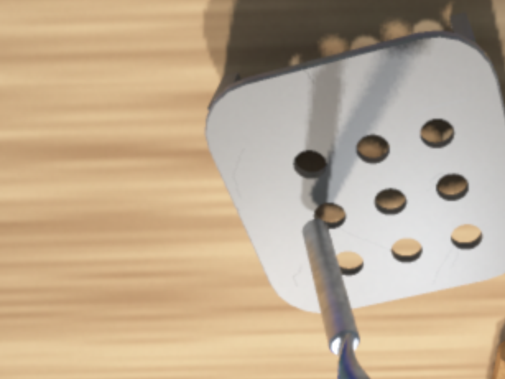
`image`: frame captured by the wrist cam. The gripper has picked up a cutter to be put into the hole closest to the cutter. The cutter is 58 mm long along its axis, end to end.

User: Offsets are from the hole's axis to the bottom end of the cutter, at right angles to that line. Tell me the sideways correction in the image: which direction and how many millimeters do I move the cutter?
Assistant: Right, 2 mm
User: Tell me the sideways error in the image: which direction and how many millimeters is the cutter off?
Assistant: Left, 2 mm
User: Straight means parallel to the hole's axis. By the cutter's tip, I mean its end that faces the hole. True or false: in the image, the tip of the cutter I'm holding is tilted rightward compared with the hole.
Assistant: False
